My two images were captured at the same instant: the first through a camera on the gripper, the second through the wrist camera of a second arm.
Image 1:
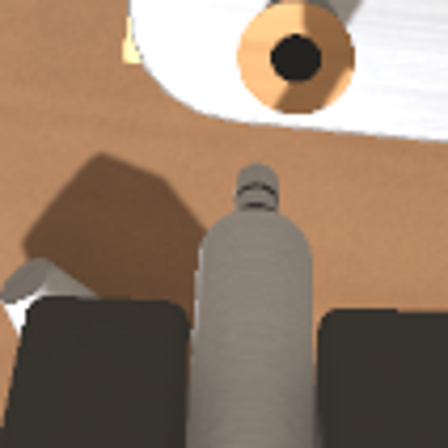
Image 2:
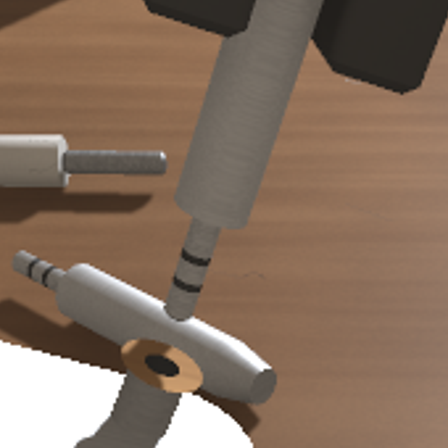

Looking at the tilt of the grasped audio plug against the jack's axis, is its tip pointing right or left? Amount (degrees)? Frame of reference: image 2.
right, 4 degrees
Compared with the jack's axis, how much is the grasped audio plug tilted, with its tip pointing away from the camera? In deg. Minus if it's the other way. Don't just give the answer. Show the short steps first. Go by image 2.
Tip at (176, 316)
30 mm back along its center line: (254, 76)
If it were straight, that would be at (268, 91)
The difference has a component of 7.9 px farther from the camera
At about 3.28 px/mm, that's 7.9 / 3.28 = 2.4 mm
Its rear end leans asin(2.4 / 30) = 5° that way, so its tip points closer to the camera
Final answer: -5
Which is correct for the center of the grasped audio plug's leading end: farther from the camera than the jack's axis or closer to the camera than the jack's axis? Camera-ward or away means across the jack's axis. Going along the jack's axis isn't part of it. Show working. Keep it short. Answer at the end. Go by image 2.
Image 2: tip at (176, 316), jack at (162, 365)
Image 1: tip at (257, 179), jack at (296, 58)
Let g be the gap along the axis, d the offset away from image 2's camera, and s the offset to the right in image 2
s ≈ -0.6 mm
In image 2 it looks 6.1 mm out along the axis: 0.85 g + 0.52 d = 6.1
In image 1 it looks 10.3 mm out along the axis: 0.3 g + 0.92 d - 0.24 s = 10.3
Solving: g = 0.5 mm, d = 10.9 mm
Final answer: farther
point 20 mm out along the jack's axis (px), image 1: (287, 139)
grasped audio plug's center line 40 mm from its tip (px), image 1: (250, 442)
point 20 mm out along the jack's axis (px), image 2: (223, 217)
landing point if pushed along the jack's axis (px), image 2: (174, 320)
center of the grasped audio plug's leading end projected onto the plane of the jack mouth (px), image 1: (257, 177)
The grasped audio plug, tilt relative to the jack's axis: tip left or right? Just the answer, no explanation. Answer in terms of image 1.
left
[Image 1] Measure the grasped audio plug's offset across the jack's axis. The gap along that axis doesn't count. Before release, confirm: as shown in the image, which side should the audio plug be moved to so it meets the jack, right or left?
Right
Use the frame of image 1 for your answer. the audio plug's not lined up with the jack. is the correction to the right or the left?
to the right
